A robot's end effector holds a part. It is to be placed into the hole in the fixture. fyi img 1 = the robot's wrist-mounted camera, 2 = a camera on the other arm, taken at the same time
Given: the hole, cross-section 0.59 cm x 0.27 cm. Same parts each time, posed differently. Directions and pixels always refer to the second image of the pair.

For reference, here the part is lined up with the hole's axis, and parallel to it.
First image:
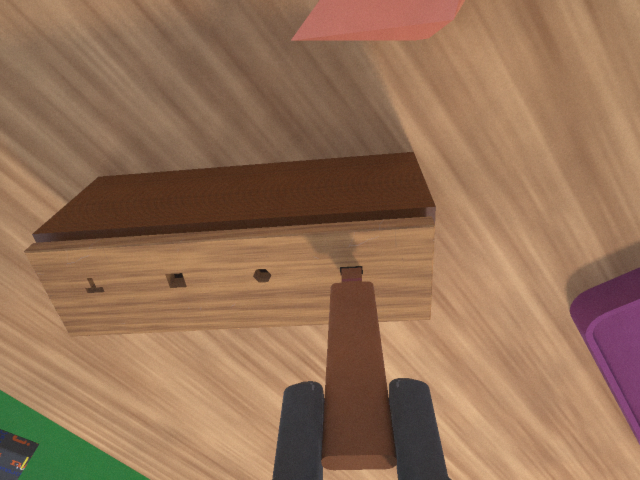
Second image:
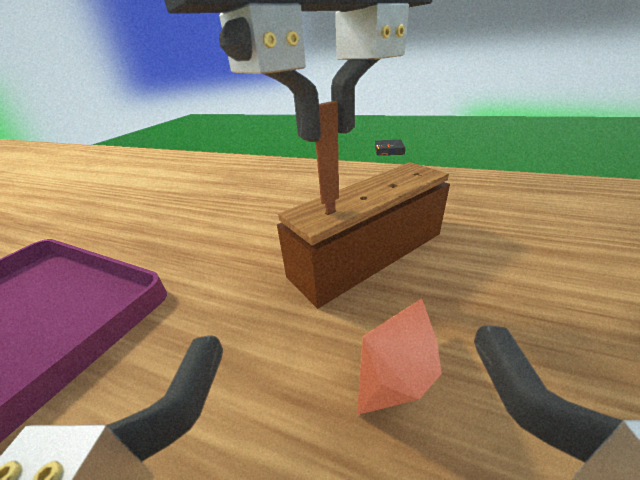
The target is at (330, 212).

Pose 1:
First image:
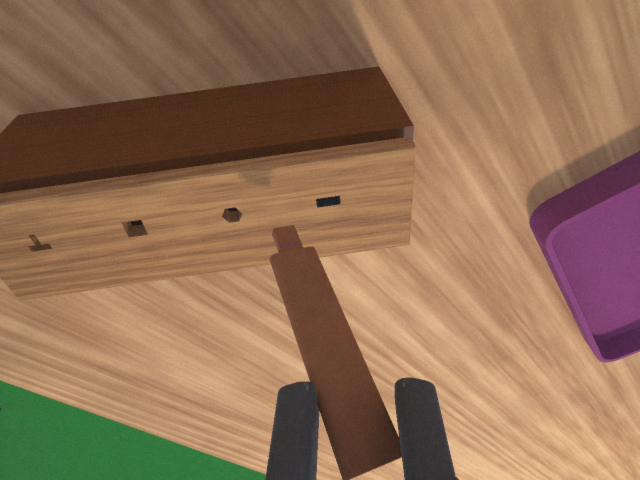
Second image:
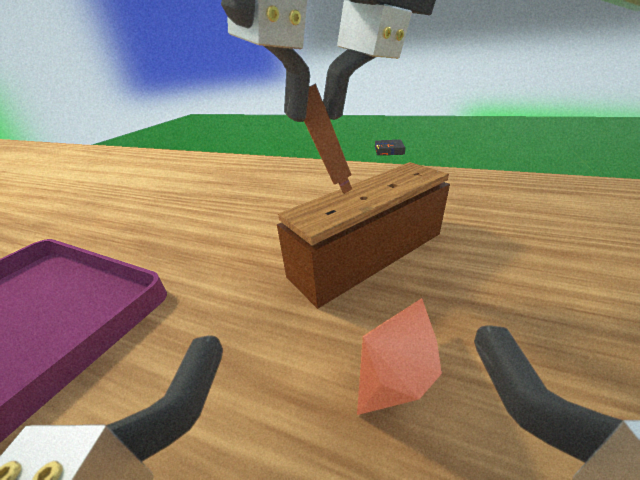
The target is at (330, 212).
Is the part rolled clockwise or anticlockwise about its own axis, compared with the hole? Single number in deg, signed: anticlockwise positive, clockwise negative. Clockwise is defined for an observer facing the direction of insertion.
-14
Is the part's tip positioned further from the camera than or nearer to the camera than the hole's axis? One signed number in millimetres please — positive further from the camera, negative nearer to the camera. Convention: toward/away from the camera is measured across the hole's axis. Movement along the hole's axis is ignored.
7.1
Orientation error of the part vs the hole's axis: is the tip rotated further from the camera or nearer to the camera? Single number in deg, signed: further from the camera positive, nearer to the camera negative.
-6
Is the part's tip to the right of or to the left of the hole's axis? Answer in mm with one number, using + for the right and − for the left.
9.3
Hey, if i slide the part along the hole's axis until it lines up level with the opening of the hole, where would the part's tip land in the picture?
(347, 205)

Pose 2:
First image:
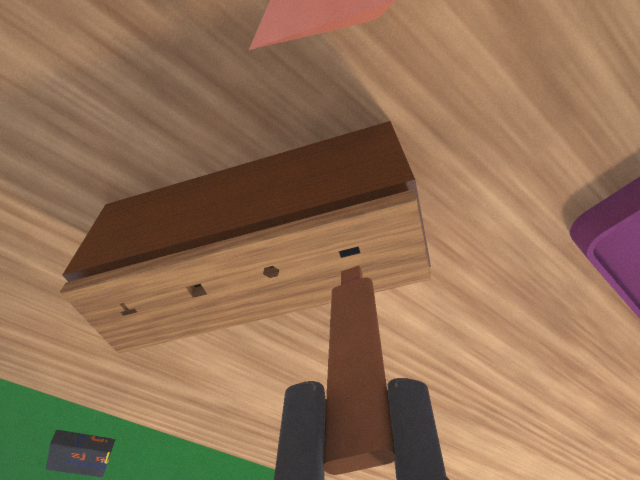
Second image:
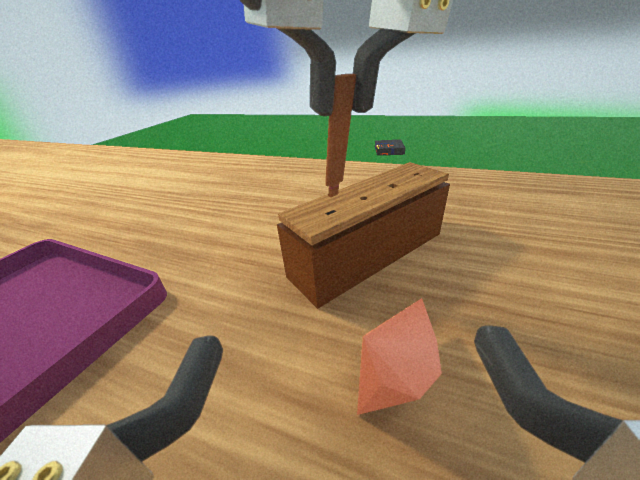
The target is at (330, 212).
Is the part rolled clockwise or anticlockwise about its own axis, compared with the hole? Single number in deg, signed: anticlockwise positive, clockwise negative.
8
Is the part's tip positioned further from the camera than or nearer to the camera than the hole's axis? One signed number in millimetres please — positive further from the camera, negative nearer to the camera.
-2.3
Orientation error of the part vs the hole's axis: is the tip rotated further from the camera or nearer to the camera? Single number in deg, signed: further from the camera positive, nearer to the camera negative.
4
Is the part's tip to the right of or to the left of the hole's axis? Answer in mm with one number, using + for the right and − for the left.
1.7
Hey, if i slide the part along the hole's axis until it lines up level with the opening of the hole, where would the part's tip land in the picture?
(334, 214)

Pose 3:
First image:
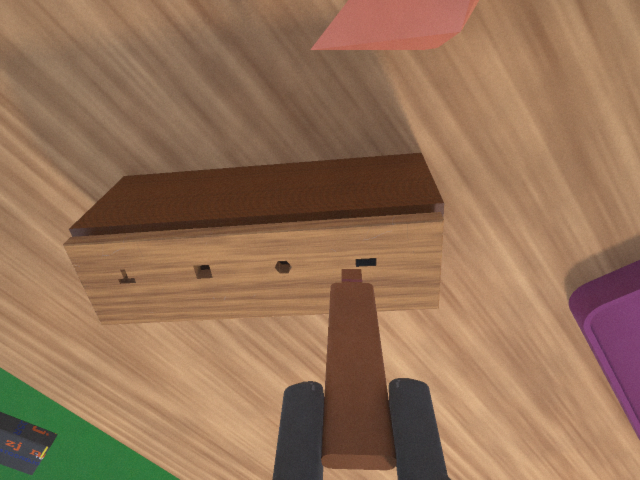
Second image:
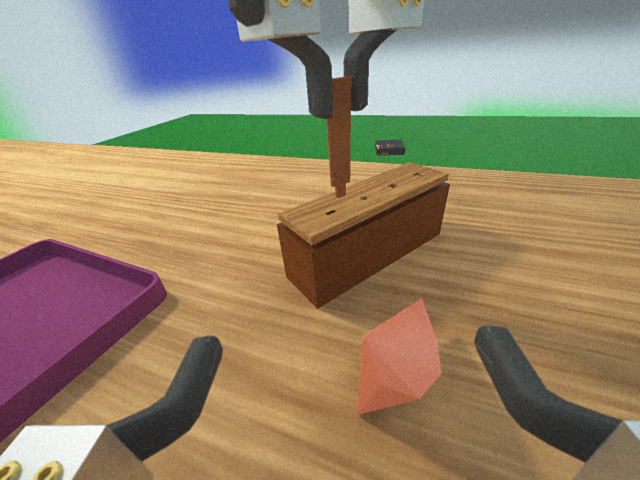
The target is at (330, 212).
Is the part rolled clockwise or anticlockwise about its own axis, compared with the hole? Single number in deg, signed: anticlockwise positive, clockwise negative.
-5
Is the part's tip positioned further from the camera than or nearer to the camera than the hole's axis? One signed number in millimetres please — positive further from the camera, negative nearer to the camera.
-0.3
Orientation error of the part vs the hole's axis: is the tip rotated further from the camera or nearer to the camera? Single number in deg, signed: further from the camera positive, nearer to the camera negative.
0
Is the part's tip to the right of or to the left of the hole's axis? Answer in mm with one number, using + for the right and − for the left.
5.5
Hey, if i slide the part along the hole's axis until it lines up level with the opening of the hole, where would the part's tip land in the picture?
(341, 212)
